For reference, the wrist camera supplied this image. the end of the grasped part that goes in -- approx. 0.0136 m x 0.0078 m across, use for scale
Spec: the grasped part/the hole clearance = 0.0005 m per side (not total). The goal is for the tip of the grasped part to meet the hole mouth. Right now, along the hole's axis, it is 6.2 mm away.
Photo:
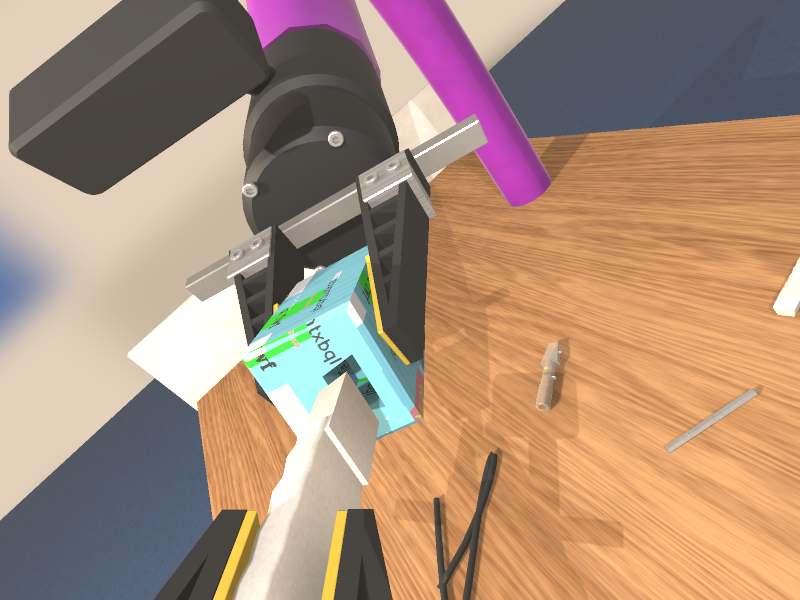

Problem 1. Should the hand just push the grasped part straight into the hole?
Yes. It's lined up and straight, so slide it straight in.
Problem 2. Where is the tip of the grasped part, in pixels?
[347, 402]
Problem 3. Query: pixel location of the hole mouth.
[352, 388]
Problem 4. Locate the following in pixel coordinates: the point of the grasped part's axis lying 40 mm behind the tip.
[303, 556]
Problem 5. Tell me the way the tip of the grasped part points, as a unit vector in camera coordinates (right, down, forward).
[0.06, -0.35, 0.94]
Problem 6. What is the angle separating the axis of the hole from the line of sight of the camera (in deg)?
31°
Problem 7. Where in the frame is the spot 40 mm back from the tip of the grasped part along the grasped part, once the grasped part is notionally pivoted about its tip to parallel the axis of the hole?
[304, 556]
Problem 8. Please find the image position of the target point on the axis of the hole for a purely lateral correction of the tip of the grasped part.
[348, 403]
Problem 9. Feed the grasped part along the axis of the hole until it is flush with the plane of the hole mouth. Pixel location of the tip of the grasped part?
[351, 388]
